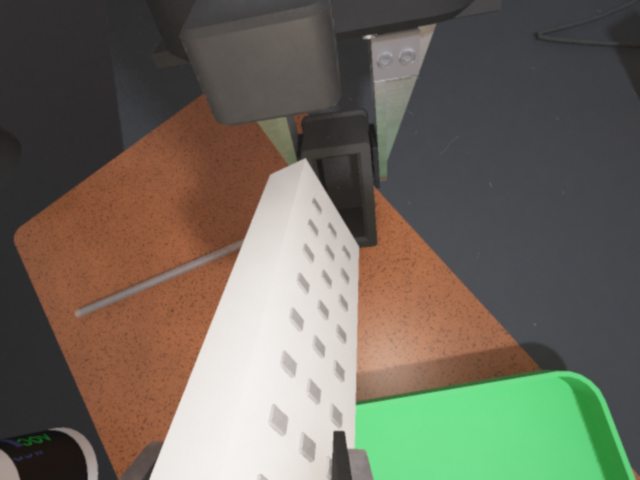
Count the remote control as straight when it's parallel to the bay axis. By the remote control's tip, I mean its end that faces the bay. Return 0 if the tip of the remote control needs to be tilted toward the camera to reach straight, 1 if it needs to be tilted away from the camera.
0

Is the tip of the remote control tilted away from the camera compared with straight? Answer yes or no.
yes

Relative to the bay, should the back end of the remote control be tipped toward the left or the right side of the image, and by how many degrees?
Toward the right side, 4 degrees

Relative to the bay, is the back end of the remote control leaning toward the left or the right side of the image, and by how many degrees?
Toward the left side, 4 degrees

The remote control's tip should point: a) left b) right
a

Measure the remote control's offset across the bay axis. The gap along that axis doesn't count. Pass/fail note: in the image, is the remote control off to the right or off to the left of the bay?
Off to the left

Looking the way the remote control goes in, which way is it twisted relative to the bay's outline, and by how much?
Counterclockwise, 20°

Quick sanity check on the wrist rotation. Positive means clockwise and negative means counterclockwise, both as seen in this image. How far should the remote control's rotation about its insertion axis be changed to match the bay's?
20°

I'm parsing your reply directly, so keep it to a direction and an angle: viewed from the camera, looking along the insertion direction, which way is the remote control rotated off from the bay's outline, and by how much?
counterclockwise 20°

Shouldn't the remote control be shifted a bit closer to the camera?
No

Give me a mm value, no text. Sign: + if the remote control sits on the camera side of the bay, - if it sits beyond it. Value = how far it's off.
15.2
